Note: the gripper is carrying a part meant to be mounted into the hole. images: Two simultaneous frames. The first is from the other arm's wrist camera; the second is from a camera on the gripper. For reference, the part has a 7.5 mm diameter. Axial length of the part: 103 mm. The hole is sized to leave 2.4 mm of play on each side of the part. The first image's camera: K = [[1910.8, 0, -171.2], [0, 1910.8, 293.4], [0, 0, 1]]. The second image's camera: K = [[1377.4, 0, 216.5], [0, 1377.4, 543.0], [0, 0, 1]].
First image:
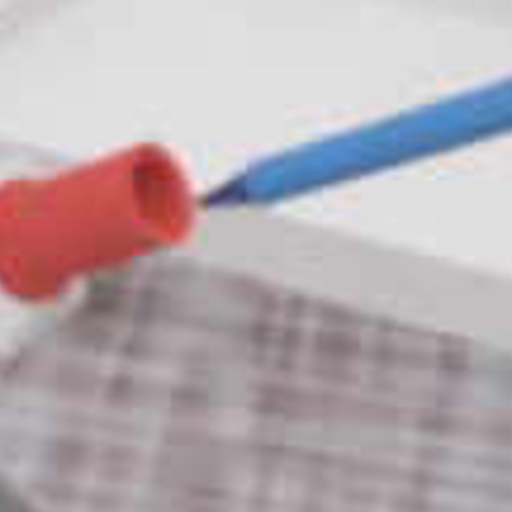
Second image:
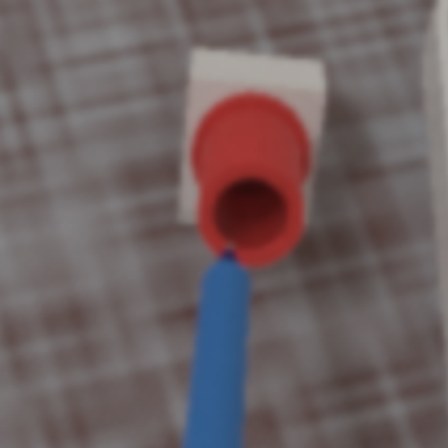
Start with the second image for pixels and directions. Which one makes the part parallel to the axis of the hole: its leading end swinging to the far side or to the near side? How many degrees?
far side, 1°
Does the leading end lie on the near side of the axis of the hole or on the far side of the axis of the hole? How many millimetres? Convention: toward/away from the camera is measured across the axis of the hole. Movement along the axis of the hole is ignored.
far side, 3 mm
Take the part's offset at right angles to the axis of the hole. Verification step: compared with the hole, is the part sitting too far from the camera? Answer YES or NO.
YES
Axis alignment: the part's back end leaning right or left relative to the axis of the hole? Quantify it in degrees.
left, 1°
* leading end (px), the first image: (186, 206)
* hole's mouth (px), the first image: (159, 193)
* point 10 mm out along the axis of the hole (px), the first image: (209, 175)
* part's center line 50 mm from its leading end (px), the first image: (473, 116)
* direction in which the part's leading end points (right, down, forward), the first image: [-0.66, 0.22, 0.72]
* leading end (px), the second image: (229, 245)
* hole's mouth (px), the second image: (250, 216)
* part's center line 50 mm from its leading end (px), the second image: (216, 403)
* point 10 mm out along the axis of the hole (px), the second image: (250, 240)
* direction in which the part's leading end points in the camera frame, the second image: [0.04, -0.59, 0.81]
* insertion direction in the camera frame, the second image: [0.02, -0.58, 0.82]
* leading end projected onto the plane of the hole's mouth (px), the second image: (229, 231)
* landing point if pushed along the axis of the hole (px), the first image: (157, 216)
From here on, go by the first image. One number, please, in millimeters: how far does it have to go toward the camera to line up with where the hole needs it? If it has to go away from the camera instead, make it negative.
-3 mm
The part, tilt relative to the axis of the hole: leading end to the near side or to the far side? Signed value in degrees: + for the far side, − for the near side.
1
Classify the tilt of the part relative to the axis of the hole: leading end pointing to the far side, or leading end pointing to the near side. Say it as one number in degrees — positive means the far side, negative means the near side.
1
